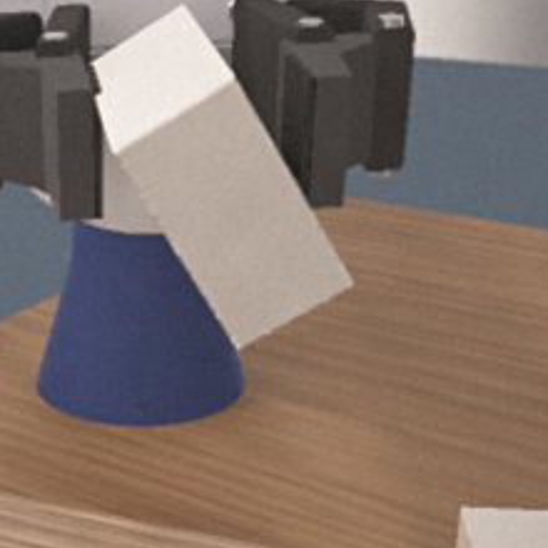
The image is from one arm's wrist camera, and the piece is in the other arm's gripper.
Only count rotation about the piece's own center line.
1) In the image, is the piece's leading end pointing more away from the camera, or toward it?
toward
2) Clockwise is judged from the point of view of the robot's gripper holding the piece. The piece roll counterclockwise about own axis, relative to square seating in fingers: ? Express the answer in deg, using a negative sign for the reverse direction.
-30.4
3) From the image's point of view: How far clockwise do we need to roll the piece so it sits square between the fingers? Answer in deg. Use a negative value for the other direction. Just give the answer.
+30.4
